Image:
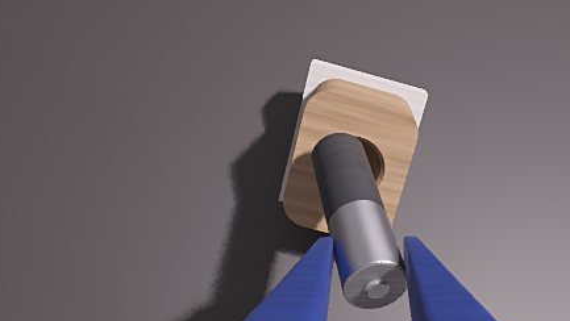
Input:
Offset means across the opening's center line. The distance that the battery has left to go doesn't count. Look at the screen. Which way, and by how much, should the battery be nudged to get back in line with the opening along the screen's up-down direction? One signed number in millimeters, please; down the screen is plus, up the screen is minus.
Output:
+5 mm
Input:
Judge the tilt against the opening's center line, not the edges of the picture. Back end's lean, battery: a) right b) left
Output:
a
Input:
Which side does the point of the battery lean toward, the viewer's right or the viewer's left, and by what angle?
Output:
The viewer's left, 11°
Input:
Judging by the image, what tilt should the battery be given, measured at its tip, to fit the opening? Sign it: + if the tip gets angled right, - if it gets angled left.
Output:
11°
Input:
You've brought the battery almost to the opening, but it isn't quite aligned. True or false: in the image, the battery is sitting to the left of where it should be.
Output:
True
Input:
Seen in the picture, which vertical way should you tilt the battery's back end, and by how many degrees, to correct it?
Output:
Up, 20°
